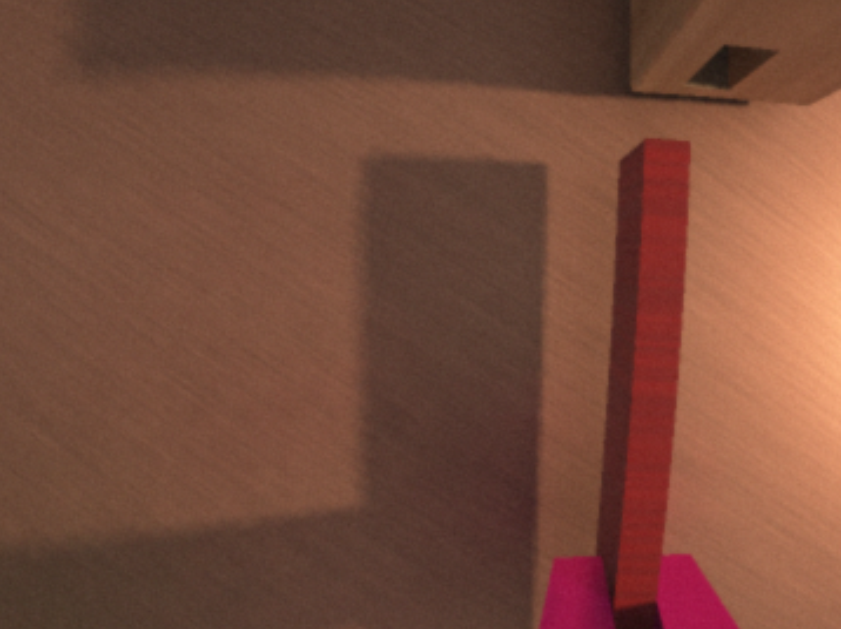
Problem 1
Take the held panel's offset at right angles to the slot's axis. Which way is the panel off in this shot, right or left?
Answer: It's off to the left.

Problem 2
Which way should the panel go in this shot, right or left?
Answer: It should go right.

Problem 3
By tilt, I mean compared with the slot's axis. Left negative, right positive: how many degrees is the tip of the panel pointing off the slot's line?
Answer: 1.7°
